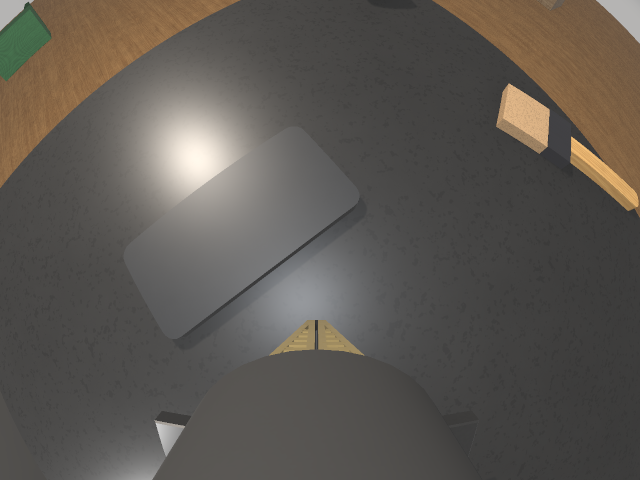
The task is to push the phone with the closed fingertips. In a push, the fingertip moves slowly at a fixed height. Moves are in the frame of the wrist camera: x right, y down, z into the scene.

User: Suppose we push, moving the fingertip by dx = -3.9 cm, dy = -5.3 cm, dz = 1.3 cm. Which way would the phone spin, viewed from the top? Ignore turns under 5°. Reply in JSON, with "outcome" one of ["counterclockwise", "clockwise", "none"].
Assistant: {"outcome": "counterclockwise"}

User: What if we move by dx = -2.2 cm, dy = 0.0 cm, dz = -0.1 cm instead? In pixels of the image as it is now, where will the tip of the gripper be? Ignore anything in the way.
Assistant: (276, 328)

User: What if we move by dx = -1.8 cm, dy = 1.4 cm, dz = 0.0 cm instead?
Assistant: (284, 351)

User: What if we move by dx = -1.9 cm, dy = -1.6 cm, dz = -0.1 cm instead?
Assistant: (282, 301)

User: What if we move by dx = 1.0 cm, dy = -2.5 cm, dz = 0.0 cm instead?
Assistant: (334, 285)
